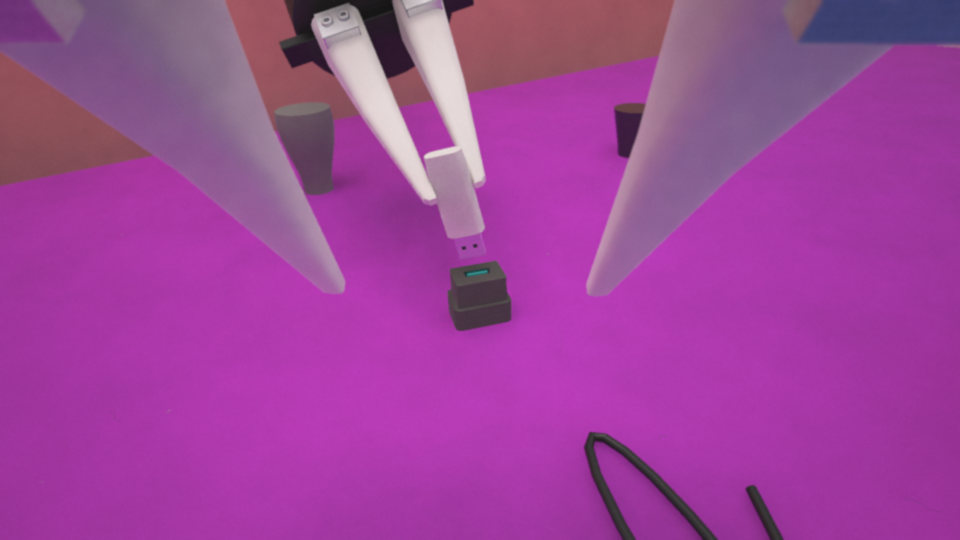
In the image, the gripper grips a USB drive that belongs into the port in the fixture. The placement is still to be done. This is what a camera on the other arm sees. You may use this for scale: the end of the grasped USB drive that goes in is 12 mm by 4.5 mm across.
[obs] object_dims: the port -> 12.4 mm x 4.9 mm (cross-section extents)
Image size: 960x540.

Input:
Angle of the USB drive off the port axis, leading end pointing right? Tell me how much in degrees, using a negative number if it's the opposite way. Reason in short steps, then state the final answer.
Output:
Leading end at (473, 255)
30 mm back along its center line: (455, 196)
If it were straight, that would be at (469, 194)
The difference has a component of 14.4 px left
At about 2.33 px/mm, that's 14.4 / 2.33 = 6.2 mm
Its upper end leans asin(6.2 / 30) = 12° that way, so its leading end points right
=> 12
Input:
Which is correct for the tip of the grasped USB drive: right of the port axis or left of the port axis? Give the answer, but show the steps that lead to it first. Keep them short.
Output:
Leading end at (473, 255), port at (477, 272)
Gap along the axis ≈ 9.1 mm
Pushed straight in, it lands at (474, 272)
Its miss has a component of 3.5 px left
Scale that way ≈ 2.14 px/mm
Offset = 3.5 / 2.14 = 1.6 mm
=> Left
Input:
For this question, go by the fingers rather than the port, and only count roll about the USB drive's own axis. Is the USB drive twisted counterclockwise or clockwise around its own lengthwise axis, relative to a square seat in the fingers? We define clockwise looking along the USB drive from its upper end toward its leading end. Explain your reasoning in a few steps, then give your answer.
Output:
Across its leading end, its midline runs from (460, 257) to (485, 252)
Square in the fingers, that would run from (460, 259) to (485, 250)
So it's rolled about 19° clockwise
=> Clockwise
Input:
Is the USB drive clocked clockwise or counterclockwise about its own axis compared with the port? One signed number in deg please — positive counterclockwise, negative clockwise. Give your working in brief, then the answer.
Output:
Across its leading end, its midline runs from (460, 257) to (485, 252)
Matched to the port, that would run from (460, 259) to (485, 250)
So it's rolled about 19° clockwise
=> -19
